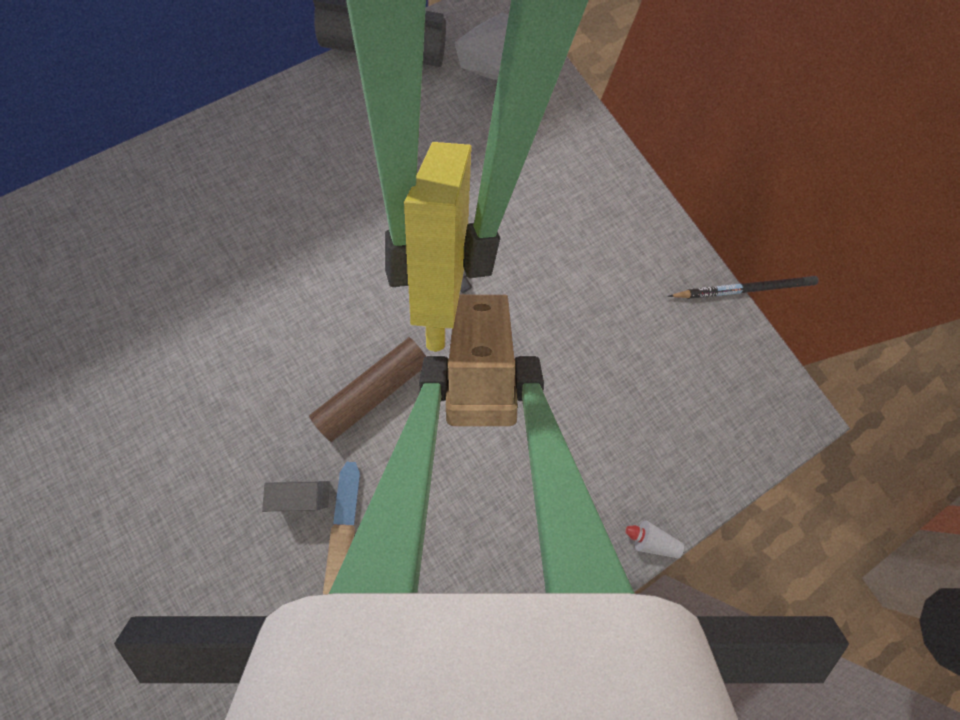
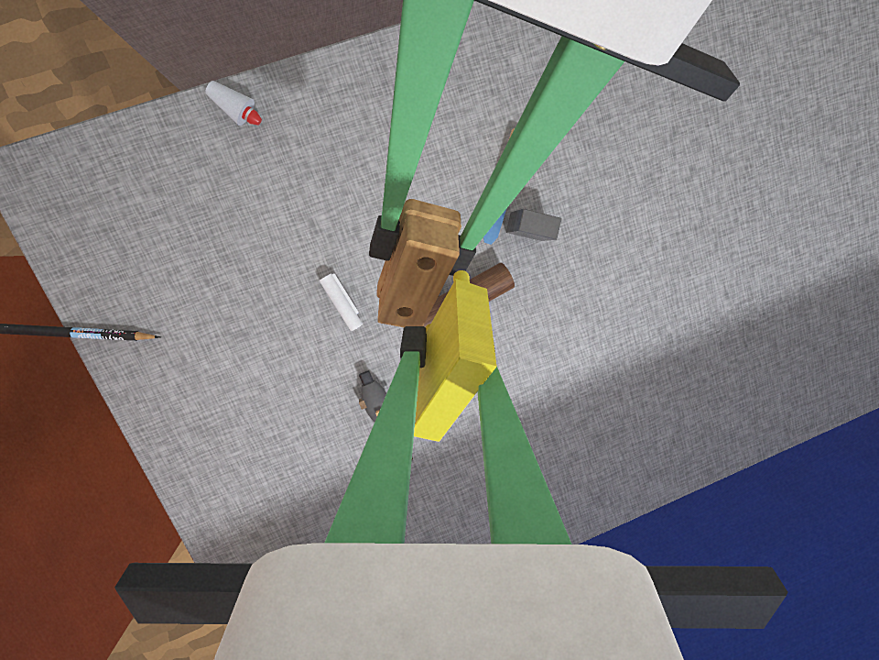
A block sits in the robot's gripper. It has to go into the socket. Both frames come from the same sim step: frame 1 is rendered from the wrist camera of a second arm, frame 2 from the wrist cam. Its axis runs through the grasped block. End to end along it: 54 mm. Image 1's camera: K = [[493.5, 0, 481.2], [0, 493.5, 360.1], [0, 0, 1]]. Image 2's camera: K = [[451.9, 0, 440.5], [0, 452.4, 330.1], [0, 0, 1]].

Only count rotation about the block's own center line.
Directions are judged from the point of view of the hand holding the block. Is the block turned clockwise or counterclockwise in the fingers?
Clockwise

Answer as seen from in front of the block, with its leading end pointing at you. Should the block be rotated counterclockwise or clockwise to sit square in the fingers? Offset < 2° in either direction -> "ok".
Clockwise
